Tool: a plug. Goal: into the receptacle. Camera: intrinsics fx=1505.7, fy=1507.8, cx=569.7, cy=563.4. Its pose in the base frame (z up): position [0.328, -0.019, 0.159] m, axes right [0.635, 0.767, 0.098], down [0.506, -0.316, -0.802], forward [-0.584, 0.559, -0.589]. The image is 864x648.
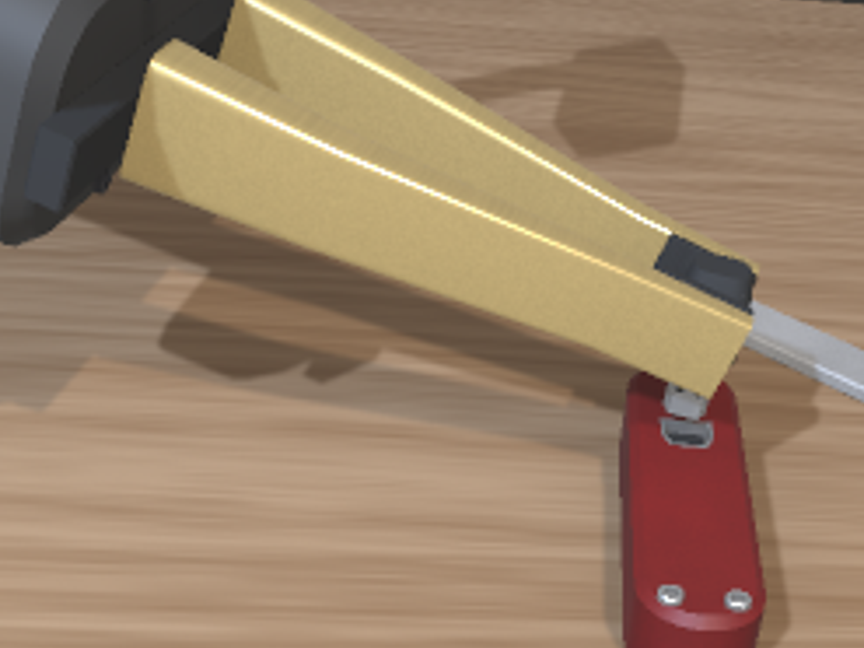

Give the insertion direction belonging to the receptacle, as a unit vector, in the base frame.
[0.00, 0.00, -1.00]

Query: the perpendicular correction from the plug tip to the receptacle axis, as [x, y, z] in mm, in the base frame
[3.4, -1.8, 0.0]

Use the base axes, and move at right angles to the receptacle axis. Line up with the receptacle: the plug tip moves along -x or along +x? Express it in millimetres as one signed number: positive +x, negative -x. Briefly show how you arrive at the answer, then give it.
Move right ≈ 1.3 mm, along [0.74, 0.67, 0.00]
Move farther from the camera ≈ -3.6 mm, along [-0.67, 0.74, 0.00]
x: 1.3 × 0.74 + -3.6 × -0.67 = 3.4 mm
Answer: 3.4

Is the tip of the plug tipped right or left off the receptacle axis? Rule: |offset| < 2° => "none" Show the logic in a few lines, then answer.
Tip at (684, 408)
20 mm back along its center line: (710, 311)
If it were straight, that would be at (700, 312)
The difference has a component of 10.1 px right
At about 5.58 px/mm, that's 10.1 / 5.58 = 1.8 mm
Its rear end leans asin(1.8 / 20) = 5° that way, so its tip points left
Answer: Left

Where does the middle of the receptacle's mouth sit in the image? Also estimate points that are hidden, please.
(687, 433)

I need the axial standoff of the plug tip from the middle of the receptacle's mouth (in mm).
3.1 mm

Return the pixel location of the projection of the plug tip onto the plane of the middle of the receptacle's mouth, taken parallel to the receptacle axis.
(681, 422)
